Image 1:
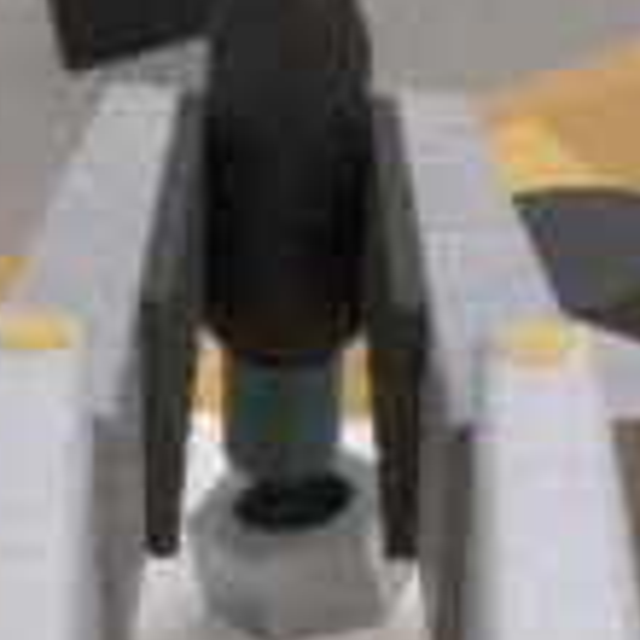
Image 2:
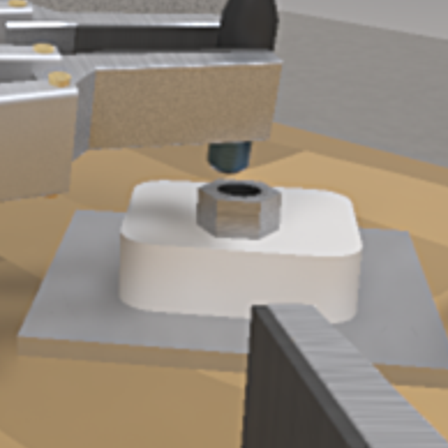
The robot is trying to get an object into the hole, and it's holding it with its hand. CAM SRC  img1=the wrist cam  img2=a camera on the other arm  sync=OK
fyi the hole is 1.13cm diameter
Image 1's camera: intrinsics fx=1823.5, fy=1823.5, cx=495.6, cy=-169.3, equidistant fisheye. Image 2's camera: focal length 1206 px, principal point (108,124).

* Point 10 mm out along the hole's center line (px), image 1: (273,408)
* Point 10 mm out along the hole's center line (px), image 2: (241,151)
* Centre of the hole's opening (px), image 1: (294,500)
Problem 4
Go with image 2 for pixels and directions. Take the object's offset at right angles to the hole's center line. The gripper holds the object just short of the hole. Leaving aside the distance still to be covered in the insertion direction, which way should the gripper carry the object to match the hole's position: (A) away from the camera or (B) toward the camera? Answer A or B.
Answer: A
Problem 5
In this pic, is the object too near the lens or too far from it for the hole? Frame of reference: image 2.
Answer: Too near
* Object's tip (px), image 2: (226,167)
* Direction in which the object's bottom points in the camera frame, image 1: [-0.05, 0.98, 0.16]
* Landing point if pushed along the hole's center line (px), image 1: (294,522)
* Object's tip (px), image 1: (281,465)
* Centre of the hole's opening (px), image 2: (239,190)
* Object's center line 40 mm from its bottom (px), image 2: (250,14)
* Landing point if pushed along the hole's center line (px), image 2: (225,191)
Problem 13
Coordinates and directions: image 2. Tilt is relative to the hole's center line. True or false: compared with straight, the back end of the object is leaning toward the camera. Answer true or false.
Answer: true
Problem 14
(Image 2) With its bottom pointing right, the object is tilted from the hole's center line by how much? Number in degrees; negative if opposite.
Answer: -5.1
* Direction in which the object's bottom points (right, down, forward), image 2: [-0.10, 0.90, 0.42]
